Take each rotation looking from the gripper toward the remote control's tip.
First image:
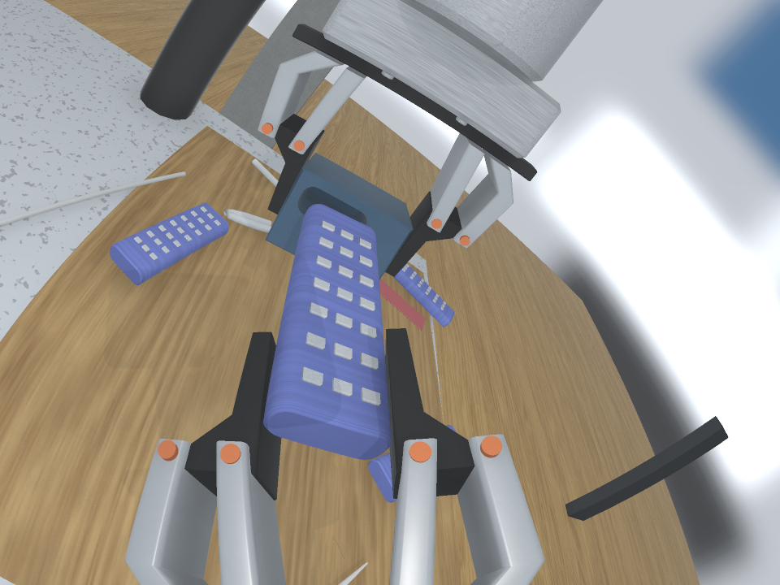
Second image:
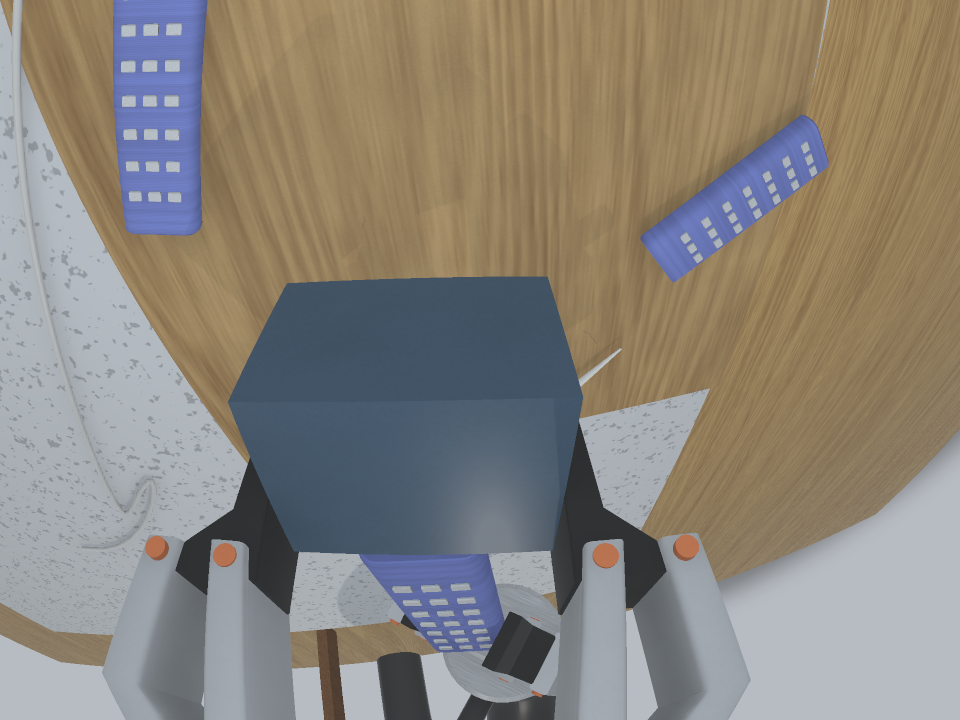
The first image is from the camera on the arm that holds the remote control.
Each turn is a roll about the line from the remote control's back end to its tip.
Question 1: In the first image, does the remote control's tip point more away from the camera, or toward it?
away
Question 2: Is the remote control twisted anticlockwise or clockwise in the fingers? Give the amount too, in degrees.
31° clockwise
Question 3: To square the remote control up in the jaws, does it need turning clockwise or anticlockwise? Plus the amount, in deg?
31° anticlockwise
